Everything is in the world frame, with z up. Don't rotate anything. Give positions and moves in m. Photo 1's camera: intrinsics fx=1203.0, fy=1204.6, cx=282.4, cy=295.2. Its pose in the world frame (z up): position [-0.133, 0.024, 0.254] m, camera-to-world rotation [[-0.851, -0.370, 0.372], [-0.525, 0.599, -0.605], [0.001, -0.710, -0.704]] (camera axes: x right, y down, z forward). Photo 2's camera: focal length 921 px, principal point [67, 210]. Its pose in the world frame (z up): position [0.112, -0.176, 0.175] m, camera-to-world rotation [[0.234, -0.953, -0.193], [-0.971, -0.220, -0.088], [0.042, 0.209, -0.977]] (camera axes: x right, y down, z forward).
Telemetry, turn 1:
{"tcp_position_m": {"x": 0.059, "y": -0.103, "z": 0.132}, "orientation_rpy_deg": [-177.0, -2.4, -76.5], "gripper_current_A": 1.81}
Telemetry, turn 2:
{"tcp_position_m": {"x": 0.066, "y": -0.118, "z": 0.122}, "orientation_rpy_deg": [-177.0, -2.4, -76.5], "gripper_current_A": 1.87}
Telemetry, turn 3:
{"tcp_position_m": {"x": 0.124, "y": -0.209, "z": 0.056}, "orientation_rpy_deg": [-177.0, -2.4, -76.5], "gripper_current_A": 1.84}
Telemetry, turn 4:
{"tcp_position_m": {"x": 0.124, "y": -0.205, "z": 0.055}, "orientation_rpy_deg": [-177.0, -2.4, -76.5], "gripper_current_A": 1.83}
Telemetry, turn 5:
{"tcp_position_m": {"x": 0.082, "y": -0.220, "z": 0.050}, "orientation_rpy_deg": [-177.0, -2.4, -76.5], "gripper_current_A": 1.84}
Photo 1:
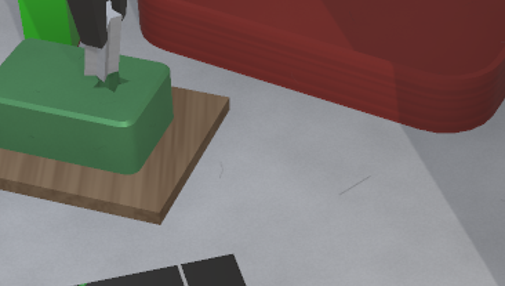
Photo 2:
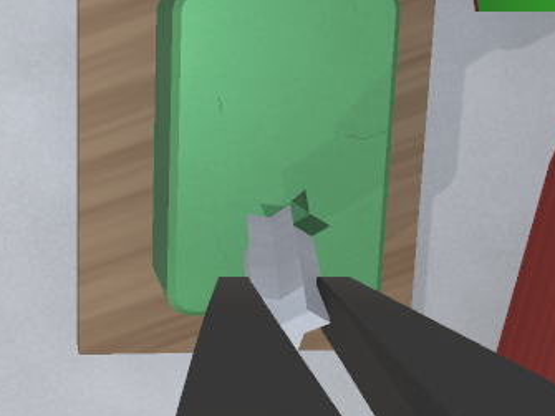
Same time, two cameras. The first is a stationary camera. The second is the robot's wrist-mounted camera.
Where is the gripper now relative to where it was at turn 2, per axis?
{"x": 0.016, "y": -0.102, "z": -0.072}
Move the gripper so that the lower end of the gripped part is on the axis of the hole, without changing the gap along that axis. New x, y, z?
{"x": 0.083, "y": -0.225, "z": 0.050}
